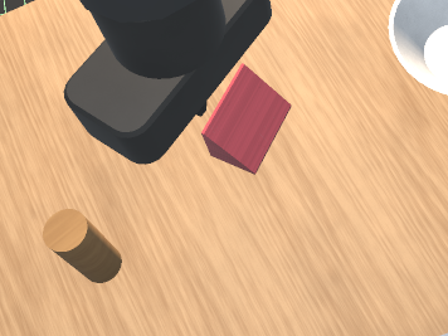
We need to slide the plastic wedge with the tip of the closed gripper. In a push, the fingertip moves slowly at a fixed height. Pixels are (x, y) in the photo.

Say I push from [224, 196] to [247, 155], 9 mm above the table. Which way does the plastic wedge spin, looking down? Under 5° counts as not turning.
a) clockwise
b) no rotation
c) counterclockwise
c
